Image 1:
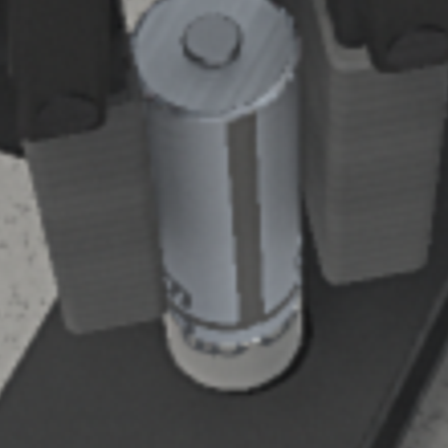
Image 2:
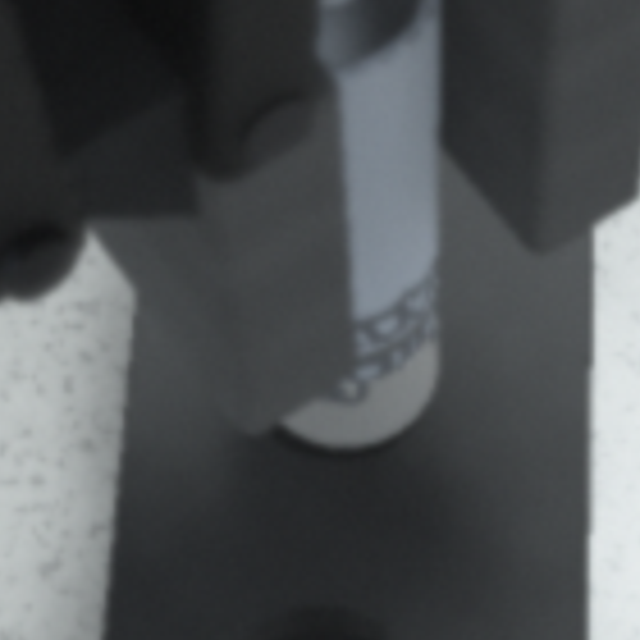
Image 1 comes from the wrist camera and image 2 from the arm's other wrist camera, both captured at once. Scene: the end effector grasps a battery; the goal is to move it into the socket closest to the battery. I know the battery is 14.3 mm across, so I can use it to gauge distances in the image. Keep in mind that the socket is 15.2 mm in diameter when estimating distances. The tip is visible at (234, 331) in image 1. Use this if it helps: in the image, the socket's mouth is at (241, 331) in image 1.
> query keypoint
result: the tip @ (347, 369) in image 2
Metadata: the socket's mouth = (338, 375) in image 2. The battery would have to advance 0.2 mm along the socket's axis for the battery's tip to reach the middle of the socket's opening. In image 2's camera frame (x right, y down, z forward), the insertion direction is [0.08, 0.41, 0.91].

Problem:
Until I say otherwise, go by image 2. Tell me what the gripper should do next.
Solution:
Move the battery 0.7 mm to the left. Then guide it straight in.
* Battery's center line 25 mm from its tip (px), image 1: (224, 207)
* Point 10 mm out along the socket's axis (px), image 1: (239, 285)
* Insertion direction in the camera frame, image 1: [0.08, 0.41, 0.91]
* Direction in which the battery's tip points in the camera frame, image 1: [0.08, 0.41, 0.91]
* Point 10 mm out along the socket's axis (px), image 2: (334, 313)
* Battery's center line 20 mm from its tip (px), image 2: (339, 238)
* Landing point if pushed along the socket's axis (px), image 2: (347, 371)
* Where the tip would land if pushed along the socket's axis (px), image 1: (234, 332)
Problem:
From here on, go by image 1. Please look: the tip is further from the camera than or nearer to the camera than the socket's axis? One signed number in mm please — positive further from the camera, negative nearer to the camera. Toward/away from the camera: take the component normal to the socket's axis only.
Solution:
0.0
